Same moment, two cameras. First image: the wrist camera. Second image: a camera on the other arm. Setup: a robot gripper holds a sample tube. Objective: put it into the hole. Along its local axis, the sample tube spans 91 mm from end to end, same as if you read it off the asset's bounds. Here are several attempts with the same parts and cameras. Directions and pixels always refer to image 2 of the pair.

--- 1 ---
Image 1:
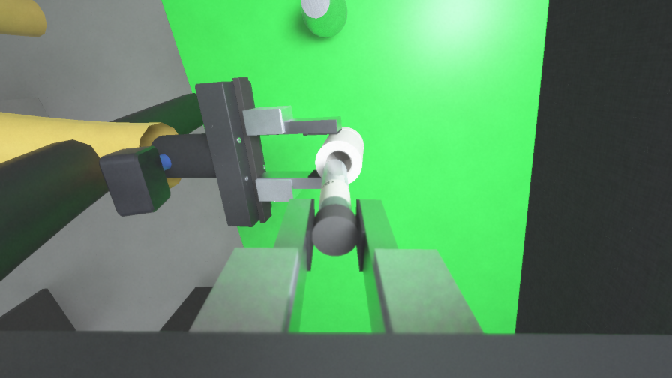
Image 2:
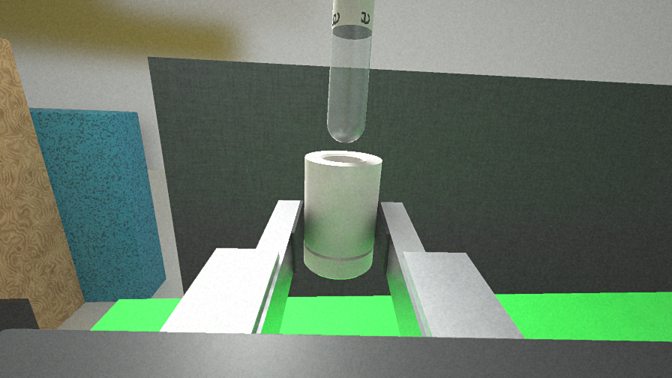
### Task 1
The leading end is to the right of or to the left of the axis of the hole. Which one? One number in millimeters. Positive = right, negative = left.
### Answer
+0.2

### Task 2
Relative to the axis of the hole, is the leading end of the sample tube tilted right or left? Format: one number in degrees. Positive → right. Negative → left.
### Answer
0

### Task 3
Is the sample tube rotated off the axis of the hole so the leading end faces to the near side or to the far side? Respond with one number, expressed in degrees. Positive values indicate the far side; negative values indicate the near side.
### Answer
-7

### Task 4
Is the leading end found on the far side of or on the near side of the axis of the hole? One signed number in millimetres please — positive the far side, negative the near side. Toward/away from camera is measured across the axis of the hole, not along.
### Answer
-1.9

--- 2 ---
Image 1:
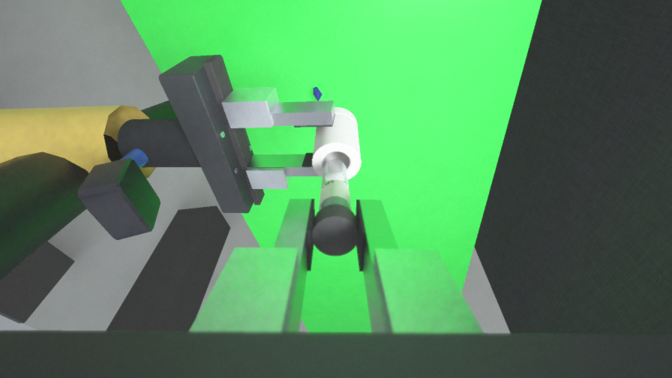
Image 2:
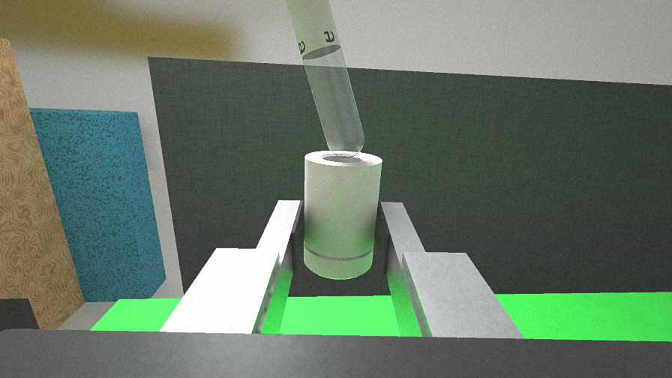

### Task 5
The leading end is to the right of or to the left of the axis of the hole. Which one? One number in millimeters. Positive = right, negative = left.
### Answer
+3.1

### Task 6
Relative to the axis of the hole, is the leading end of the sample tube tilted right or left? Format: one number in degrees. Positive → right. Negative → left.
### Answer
+19

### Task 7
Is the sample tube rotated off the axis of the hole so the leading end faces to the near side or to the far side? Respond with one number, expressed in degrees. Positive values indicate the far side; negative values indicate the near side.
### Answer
-1

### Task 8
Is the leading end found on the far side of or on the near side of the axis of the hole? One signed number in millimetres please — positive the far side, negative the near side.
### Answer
-1.4

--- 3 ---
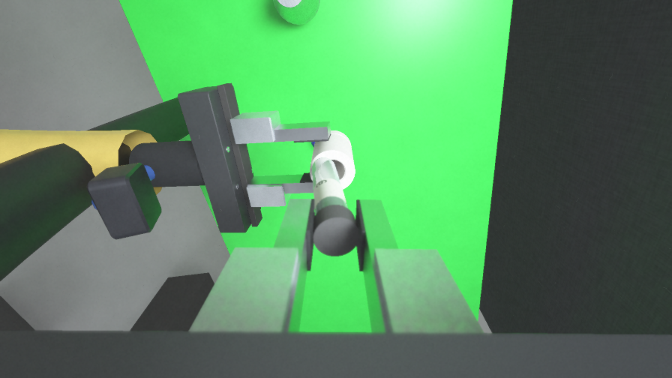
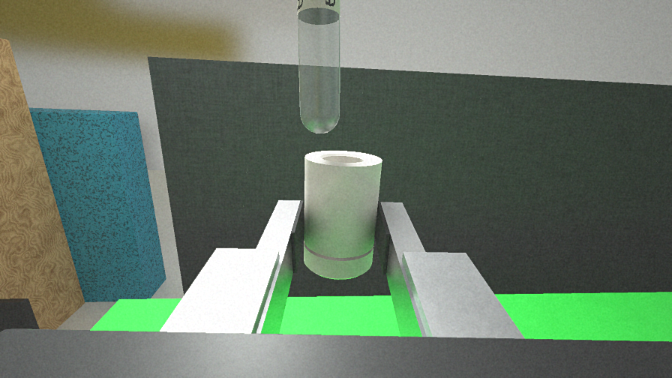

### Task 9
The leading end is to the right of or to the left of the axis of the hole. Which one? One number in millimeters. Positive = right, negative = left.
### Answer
-10.7

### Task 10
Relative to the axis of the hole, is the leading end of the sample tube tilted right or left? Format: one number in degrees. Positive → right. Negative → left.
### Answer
+3

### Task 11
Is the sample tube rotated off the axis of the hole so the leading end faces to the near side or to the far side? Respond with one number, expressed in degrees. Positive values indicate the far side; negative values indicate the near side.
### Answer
-6

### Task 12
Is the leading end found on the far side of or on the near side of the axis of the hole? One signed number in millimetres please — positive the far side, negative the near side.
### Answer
-5.7

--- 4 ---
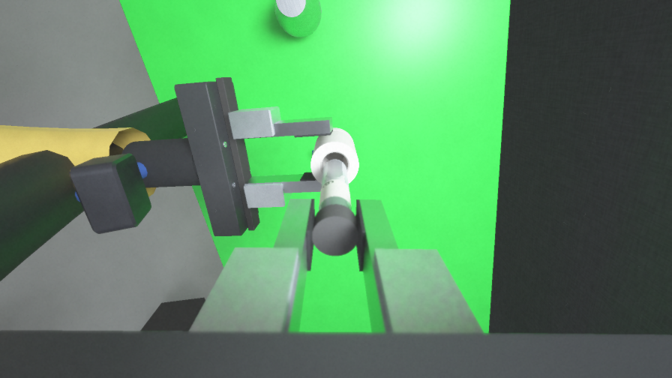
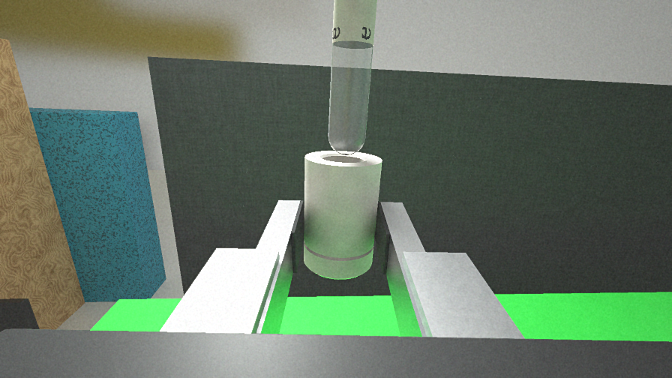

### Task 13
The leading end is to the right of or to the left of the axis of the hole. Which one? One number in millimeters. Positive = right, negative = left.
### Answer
+0.9

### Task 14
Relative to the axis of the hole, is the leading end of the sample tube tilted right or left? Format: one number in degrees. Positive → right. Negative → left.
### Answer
0

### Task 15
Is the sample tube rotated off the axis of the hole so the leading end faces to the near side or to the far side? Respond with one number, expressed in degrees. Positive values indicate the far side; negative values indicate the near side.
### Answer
0

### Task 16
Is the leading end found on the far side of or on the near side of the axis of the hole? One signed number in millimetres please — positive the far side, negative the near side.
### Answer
0.0

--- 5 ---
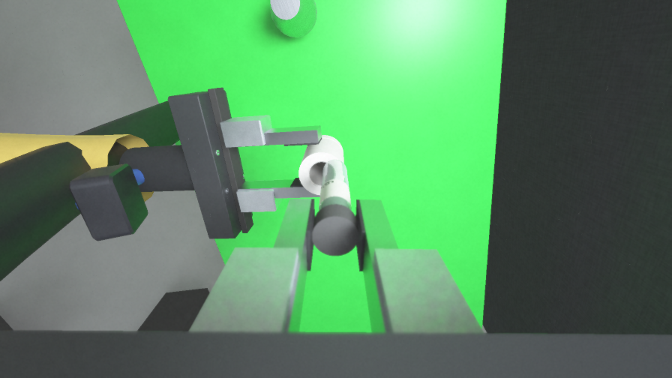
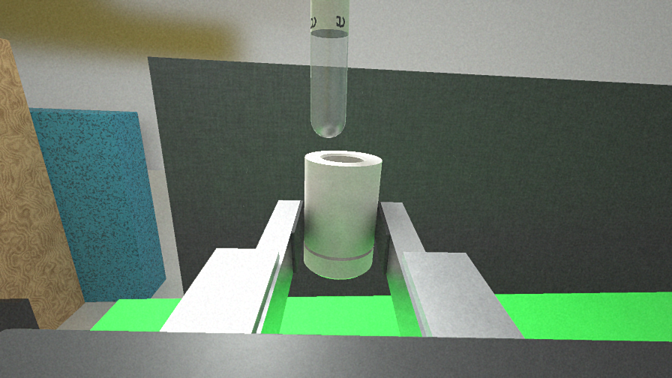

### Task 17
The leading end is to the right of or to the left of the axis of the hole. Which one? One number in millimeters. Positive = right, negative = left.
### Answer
-7.7

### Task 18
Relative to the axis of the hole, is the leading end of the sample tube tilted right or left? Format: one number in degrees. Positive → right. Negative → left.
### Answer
+1

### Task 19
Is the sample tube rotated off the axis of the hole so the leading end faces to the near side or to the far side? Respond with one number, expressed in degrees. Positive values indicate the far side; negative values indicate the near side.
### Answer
-1

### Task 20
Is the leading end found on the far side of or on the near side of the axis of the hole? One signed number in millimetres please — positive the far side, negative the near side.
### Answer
+10.8

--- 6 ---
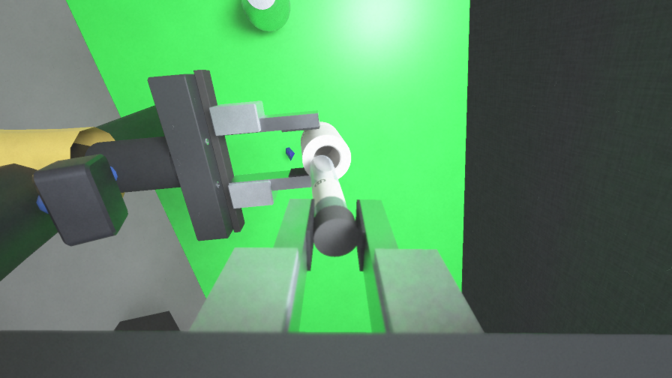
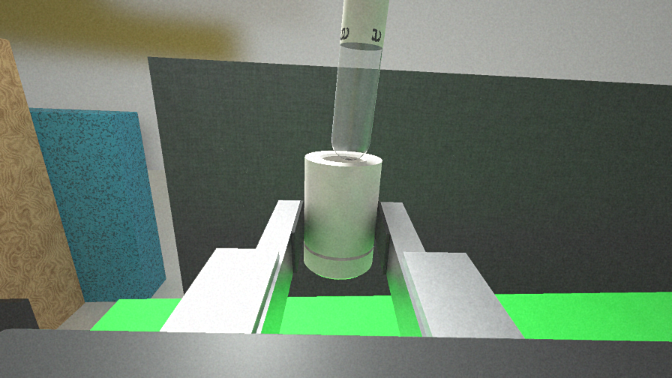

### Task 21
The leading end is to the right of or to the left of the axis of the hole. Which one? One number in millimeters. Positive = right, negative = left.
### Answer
+2.4

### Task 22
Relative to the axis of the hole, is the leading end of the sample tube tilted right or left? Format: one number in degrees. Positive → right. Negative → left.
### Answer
-3

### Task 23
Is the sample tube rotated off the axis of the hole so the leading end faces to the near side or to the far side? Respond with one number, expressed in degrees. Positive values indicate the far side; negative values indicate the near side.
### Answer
+1

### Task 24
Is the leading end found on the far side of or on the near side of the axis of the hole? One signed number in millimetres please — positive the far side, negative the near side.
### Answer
-4.9
